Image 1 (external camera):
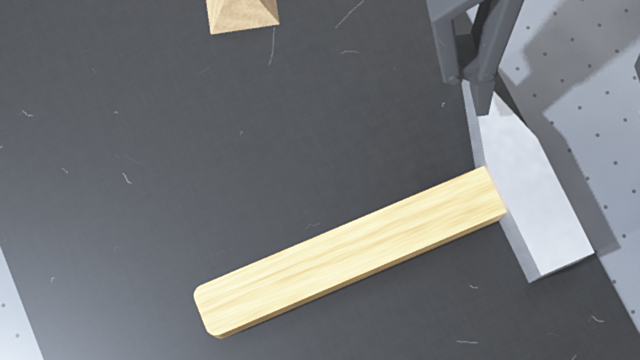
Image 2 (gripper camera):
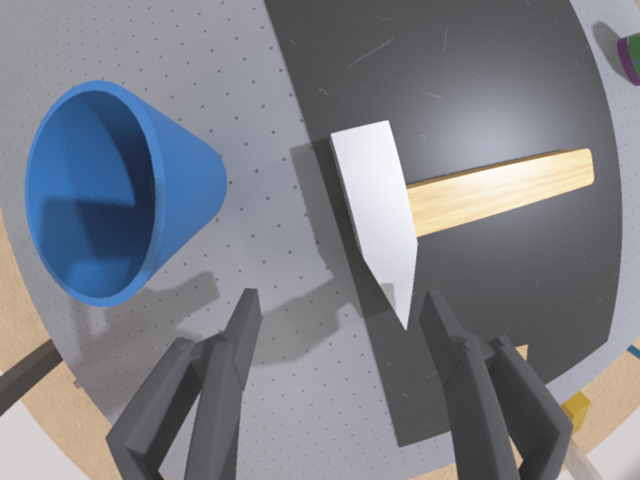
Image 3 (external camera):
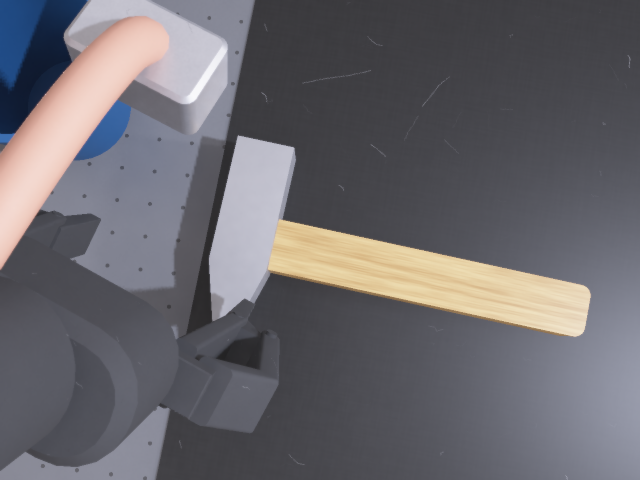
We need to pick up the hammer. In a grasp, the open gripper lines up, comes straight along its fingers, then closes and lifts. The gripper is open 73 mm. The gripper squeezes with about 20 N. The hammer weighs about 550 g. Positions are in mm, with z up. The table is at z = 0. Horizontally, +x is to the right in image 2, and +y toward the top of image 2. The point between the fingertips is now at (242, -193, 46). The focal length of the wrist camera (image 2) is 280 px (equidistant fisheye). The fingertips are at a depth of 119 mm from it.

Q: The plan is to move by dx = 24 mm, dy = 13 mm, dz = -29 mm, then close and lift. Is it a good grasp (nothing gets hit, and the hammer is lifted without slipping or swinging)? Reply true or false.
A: true

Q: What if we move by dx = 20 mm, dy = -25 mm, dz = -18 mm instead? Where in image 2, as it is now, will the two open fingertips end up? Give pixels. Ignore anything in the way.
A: (307, 332) and (438, 329)

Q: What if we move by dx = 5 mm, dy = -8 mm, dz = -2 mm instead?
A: (272, 317) and (427, 317)

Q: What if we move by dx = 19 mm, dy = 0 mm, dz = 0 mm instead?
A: (303, 305) and (459, 303)

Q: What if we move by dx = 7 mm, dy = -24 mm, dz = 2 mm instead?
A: (277, 353) and (429, 350)
